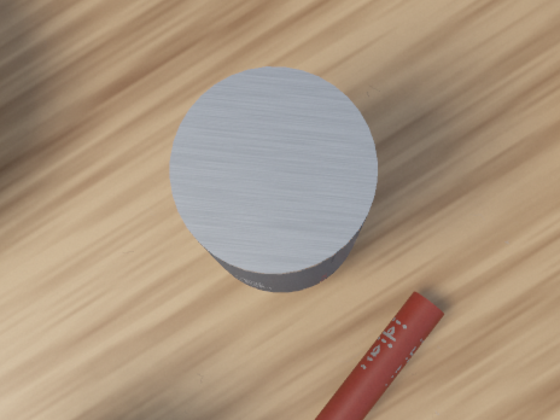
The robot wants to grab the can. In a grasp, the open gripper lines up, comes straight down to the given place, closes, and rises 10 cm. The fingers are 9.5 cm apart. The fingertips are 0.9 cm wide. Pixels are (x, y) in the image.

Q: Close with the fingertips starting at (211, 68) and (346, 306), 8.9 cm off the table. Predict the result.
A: It's held firmly, and lifts cleanly.
